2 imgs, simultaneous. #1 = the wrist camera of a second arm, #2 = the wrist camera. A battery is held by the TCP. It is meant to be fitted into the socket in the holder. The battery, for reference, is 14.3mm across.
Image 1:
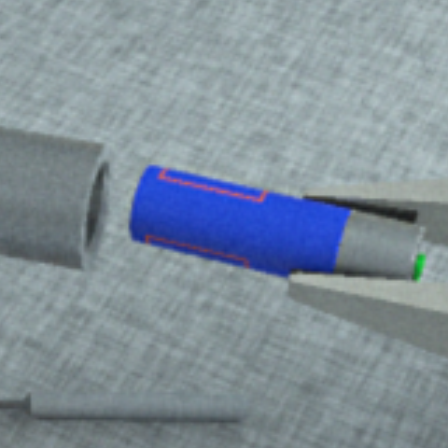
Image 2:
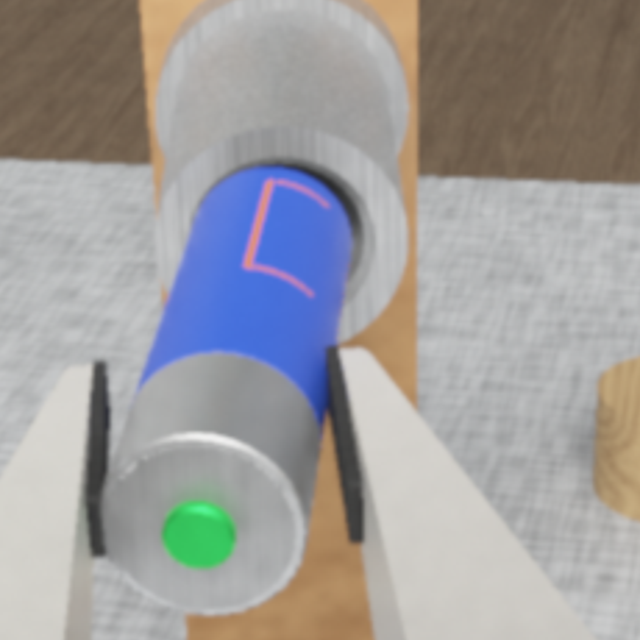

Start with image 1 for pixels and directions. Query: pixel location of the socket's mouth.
(97, 208)
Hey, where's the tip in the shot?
(141, 202)
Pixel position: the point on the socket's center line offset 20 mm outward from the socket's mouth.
(203, 227)
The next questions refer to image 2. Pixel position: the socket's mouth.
(280, 245)
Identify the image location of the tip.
(271, 241)
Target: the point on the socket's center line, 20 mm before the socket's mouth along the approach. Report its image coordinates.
(279, 340)
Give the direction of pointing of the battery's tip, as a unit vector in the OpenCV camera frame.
[0.21, -0.47, 0.86]
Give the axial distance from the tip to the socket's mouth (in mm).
8.4
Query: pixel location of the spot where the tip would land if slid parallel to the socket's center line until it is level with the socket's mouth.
(272, 204)
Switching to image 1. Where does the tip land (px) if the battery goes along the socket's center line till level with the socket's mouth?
(96, 194)
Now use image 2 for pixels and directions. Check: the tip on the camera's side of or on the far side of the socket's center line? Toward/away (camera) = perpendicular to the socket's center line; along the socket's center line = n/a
camera's side
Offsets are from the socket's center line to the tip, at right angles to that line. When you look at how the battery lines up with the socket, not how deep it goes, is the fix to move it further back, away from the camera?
Yes
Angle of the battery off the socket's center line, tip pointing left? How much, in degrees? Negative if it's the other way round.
-5.2
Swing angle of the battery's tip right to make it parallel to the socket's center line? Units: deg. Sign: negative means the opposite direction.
-5.2
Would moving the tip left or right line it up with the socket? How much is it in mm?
0.8 mm right
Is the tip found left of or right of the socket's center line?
left
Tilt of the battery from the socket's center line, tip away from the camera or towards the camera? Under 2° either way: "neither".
neither
